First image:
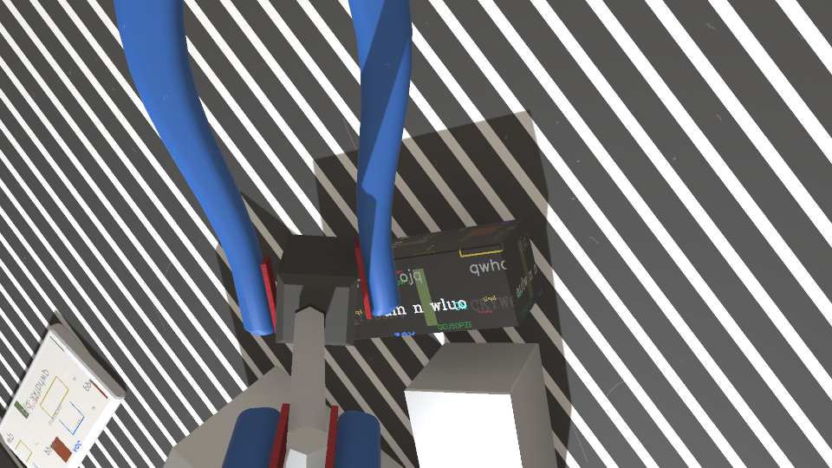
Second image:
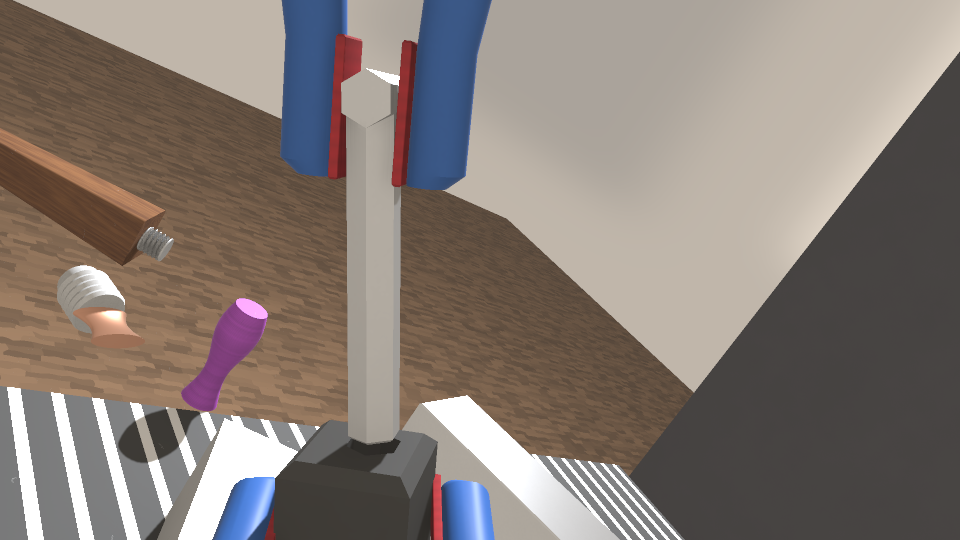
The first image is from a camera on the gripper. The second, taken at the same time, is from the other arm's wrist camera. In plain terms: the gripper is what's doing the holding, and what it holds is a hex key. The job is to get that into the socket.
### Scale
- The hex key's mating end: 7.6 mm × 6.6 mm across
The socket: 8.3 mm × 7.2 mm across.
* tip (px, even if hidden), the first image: [309, 320]
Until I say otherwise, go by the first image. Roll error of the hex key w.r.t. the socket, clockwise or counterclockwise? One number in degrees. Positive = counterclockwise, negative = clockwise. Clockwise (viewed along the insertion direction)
0
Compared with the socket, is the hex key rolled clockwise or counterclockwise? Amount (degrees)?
0°
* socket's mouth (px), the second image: [373, 443]
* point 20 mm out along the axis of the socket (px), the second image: [381, 312]
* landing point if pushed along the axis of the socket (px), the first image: [309, 317]
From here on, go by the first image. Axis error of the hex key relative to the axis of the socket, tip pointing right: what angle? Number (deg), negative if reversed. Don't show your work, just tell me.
-4
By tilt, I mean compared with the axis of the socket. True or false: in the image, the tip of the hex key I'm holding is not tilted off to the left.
False
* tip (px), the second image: [374, 435]
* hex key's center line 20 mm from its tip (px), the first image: [308, 367]
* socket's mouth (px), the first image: [310, 319]
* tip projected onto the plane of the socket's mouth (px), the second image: [373, 445]
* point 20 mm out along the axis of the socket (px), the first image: [303, 363]
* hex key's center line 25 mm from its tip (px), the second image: [374, 267]
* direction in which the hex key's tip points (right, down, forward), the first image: [-0.13, -0.37, 0.92]
